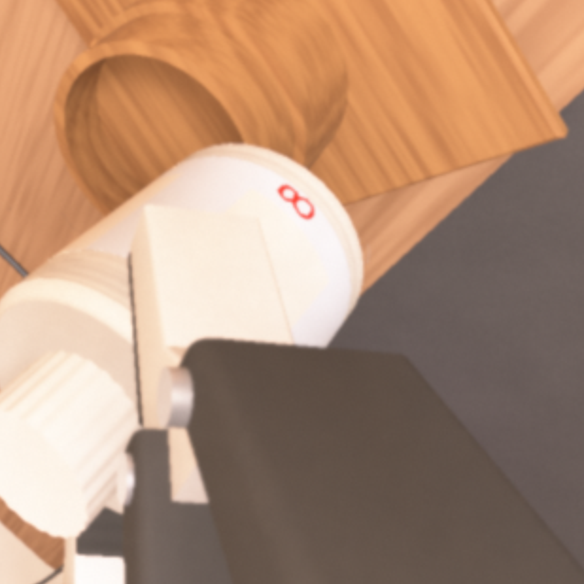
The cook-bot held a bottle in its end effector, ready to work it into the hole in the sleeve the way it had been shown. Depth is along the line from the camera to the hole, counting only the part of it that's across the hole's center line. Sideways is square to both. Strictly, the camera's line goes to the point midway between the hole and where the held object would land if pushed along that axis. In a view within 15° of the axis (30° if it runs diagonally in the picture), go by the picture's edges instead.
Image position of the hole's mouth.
(151, 153)
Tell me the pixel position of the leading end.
(257, 241)
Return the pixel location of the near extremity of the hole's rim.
(202, 84)
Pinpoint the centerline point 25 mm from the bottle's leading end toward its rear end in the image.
(180, 318)
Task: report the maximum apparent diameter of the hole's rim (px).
216
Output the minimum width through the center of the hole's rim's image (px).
155
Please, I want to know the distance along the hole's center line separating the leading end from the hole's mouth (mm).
3.9
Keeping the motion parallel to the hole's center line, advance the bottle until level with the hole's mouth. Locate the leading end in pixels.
(267, 228)
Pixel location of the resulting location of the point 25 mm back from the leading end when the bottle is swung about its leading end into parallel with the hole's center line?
(186, 335)
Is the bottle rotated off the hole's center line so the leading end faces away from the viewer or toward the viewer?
away
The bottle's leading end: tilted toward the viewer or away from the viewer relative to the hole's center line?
away
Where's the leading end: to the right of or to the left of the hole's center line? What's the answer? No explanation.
right
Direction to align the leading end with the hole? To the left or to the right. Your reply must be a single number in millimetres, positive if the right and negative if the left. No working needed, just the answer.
-23.9
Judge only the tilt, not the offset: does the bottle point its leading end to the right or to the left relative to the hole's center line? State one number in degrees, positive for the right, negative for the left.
5
